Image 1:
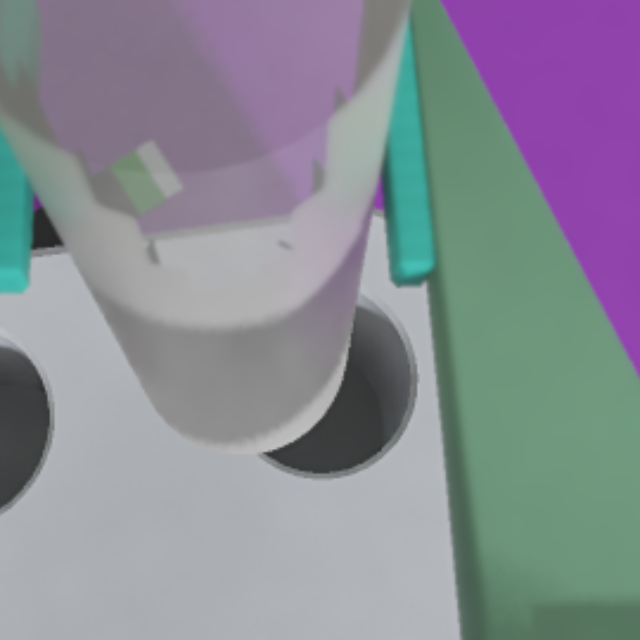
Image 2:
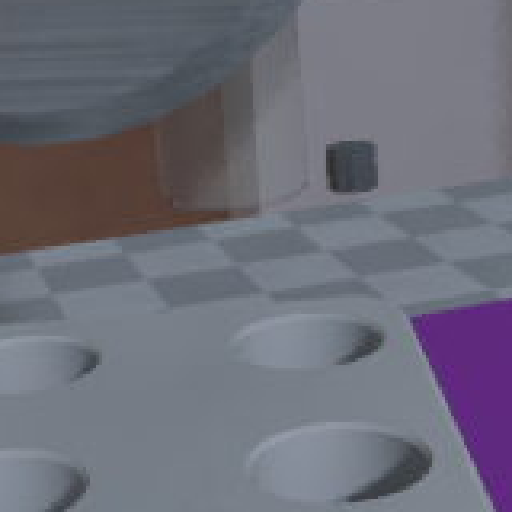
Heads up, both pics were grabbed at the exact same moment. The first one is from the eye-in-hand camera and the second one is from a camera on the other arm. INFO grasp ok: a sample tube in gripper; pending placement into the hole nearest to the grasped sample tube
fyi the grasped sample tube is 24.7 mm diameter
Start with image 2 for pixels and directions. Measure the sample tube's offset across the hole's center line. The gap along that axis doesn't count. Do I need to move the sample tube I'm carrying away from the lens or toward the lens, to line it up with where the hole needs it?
I need to move it away from the lens.
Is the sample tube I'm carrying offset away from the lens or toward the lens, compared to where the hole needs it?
It's offset toward the lens.
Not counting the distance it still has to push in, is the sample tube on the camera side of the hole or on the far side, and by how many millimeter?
On the camera side, 1.3 mm.
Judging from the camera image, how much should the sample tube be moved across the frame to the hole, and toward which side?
10.4 mm toward the right
